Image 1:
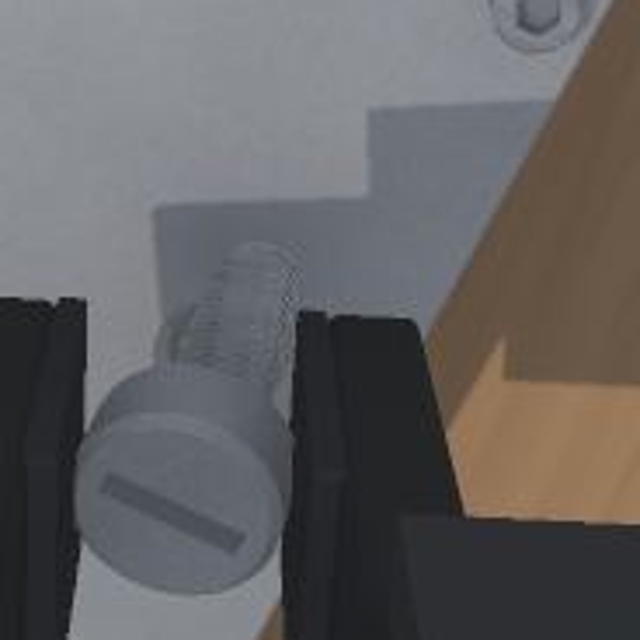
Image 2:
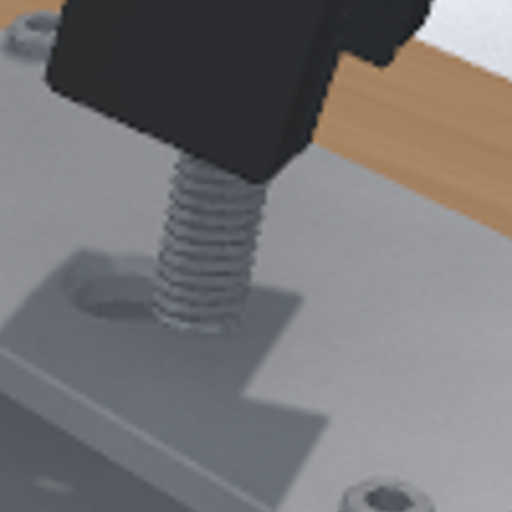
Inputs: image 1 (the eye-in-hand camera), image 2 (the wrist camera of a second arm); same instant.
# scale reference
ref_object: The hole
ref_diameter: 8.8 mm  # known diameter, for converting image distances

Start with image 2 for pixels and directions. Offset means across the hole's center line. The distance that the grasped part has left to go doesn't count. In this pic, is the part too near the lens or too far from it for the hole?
Too near
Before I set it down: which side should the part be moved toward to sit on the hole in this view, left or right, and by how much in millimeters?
Left, 6.0 millimeters
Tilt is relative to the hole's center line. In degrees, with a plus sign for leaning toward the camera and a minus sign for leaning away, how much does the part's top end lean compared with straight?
-10.0°
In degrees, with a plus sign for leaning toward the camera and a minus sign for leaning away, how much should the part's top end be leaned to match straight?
+10.0°
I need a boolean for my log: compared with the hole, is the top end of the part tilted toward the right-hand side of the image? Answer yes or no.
yes
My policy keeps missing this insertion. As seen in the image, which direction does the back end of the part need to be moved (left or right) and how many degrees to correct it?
Left, 4.1 degrees
